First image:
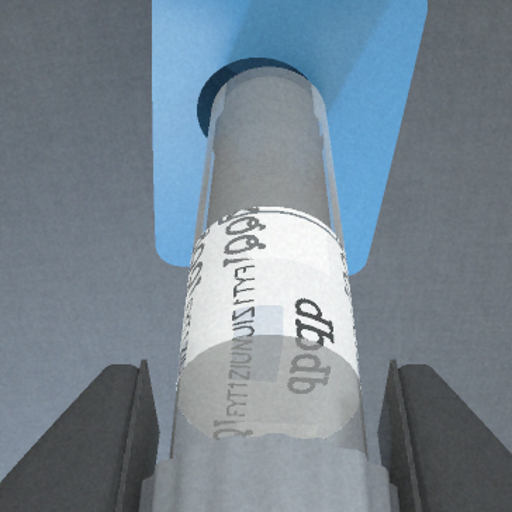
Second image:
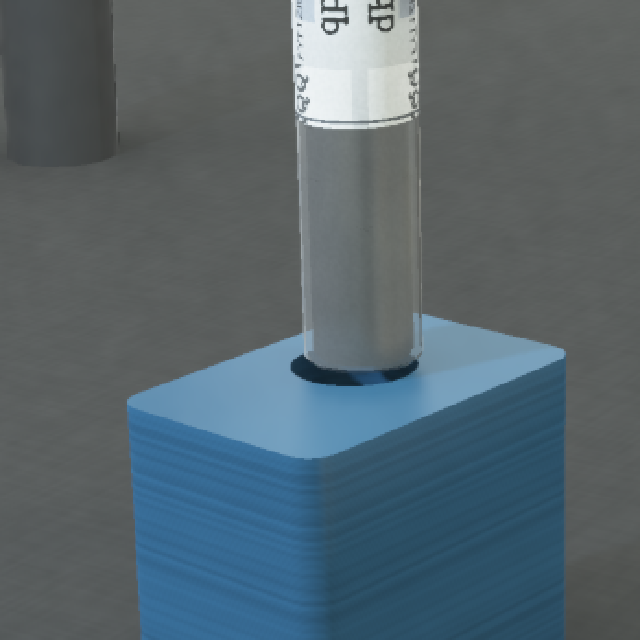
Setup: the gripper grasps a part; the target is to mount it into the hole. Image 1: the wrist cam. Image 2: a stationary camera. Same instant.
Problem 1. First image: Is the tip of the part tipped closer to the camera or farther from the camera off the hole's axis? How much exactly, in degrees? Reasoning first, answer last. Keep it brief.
Tip at [268, 115]
50 mm back along its center line: [268, 296]
If it were straight, that would be at [268, 296]
The difference has a component of 0.0 px closer to the camera
At about 5.51 px/mm, that's 0.0 / 5.51 = 0.0 mm
Its back end leans asin(0.0 / 50) = 0° that way
Answer: 0 degrees

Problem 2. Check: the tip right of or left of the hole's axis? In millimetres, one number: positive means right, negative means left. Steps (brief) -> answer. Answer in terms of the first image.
Tip at [268, 115], hole at [258, 112]
Gap along the axis ≈ 1.9 mm
Pushed straight in, it lands at [268, 110]
Its miss has a component of 10.5 px right
Scale that way ≈ 5.32 px/mm
Offset = 10.5 / 5.32 = 2.0 mm
Answer: 2.0
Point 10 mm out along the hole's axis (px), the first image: [257, 137]
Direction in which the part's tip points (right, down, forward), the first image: [0.00, -0.81, 0.59]
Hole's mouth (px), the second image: [354, 364]
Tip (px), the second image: [363, 356]
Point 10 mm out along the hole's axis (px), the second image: [352, 312]
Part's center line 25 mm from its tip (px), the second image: [360, 222]
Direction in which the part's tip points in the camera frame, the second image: [0.05, 0.95, 0.32]
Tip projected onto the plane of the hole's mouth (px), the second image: [363, 366]
